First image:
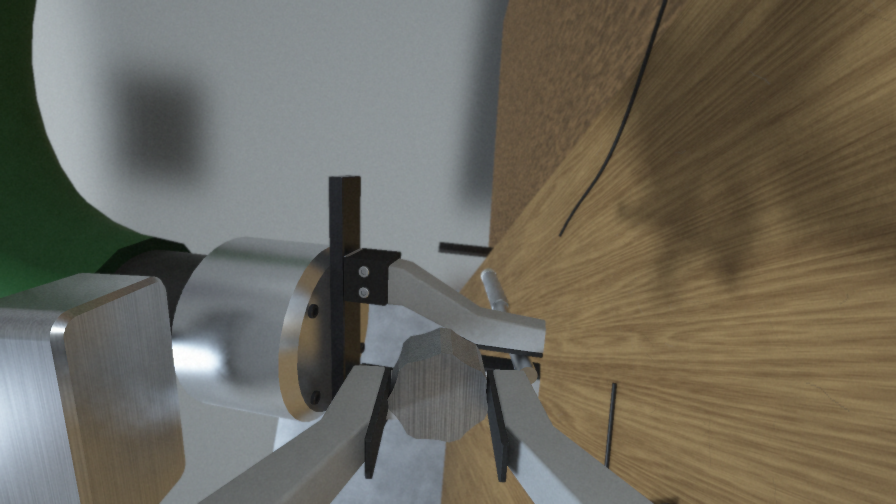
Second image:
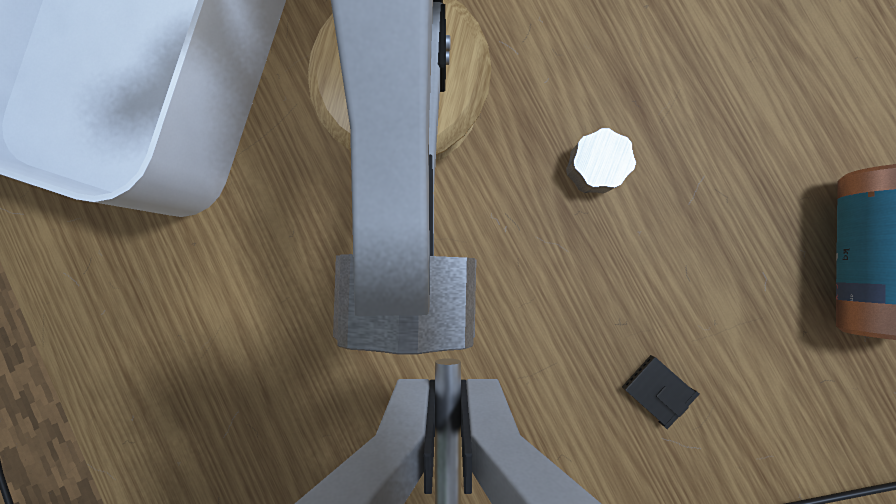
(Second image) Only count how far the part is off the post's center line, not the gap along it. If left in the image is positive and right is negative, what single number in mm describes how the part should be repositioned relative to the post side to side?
-10 mm
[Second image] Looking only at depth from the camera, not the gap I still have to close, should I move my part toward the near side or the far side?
Toward the far side.
